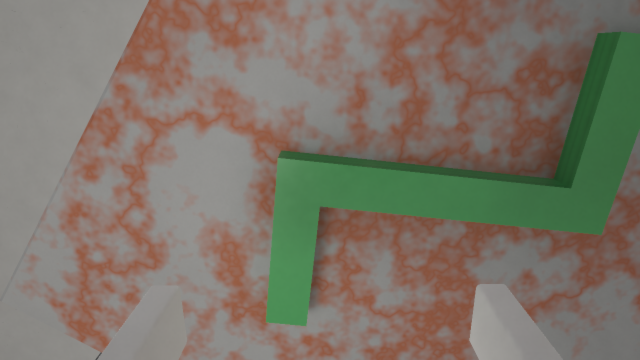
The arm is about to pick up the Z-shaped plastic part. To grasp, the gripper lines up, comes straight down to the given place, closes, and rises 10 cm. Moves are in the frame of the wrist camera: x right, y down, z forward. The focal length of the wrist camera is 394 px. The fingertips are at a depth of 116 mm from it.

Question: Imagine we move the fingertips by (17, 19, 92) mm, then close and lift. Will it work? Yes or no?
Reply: No

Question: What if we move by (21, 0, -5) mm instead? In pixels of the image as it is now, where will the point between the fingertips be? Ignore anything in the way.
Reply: (400, 317)

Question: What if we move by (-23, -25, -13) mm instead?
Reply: (238, 232)

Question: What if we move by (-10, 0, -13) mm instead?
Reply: (290, 329)

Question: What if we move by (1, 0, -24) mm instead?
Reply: (331, 345)
